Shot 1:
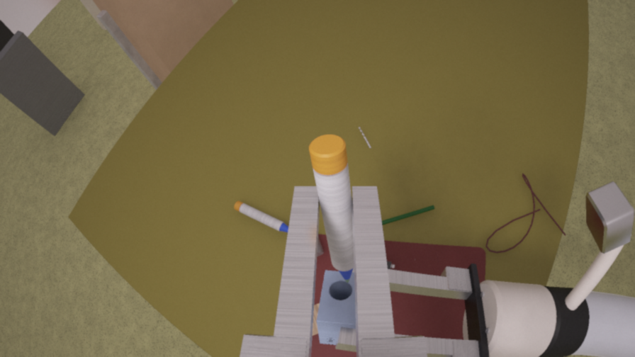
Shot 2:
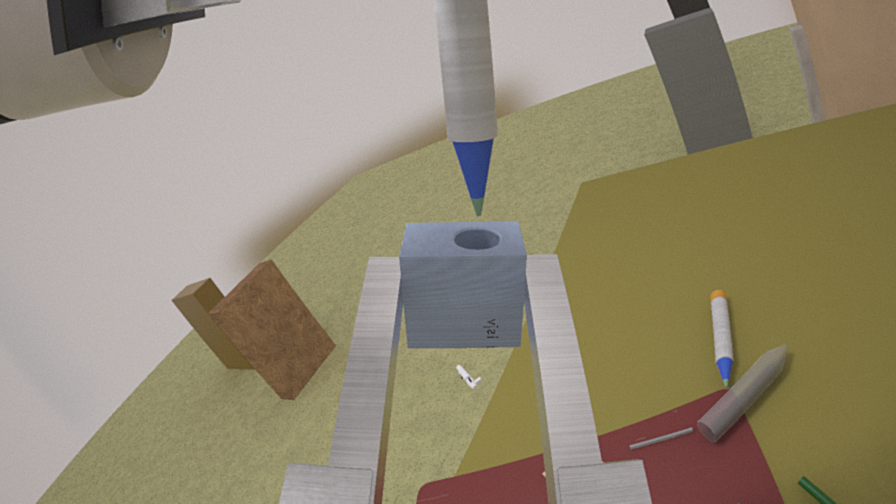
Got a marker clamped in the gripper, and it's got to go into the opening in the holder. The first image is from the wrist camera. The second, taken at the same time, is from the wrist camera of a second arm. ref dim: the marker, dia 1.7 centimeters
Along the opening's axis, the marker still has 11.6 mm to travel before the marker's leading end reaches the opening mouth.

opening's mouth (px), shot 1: (340, 289)
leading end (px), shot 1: (347, 281)
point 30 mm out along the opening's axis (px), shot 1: (340, 267)
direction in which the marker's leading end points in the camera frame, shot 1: [0.14, 0.73, 0.66]
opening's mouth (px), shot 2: (477, 237)
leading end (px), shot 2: (478, 215)
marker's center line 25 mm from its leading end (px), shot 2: (473, 147)
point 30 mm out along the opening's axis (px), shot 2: (476, 161)
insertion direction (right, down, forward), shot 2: [0.03, 0.88, 0.47]
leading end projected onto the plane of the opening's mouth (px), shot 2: (478, 244)
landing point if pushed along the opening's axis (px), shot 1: (347, 289)
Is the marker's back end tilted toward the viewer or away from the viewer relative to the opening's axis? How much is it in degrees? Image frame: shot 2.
away, 4°
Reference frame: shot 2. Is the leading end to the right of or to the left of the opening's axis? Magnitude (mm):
right, 0.6 mm
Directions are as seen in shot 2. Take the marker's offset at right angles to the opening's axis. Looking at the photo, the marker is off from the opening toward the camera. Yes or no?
Yes
